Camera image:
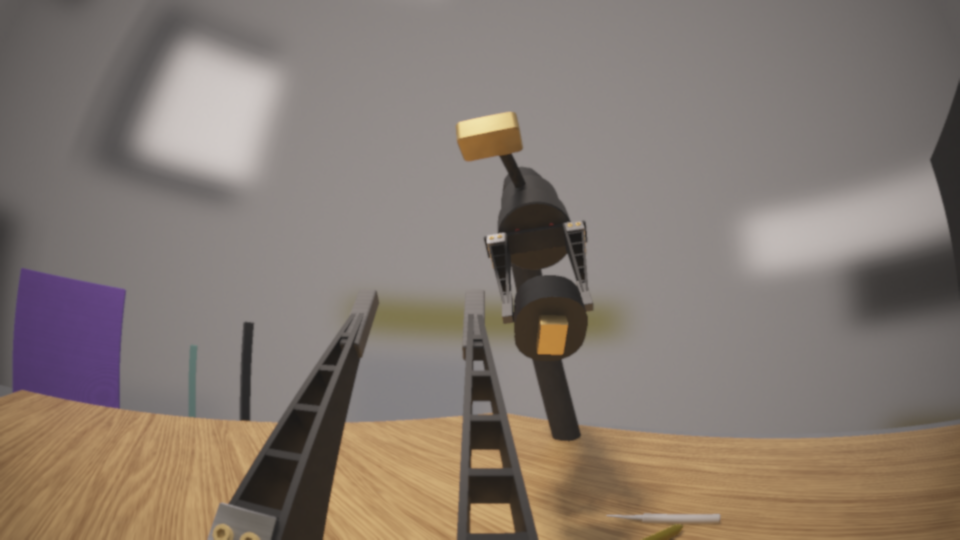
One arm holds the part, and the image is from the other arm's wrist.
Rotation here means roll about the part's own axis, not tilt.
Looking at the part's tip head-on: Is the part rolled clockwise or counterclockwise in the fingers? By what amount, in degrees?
Clockwise, 12 deg
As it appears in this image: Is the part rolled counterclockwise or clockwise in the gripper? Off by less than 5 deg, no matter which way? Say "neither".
Clockwise
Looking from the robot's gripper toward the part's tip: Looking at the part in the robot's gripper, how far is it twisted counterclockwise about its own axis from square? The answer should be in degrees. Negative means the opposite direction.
12
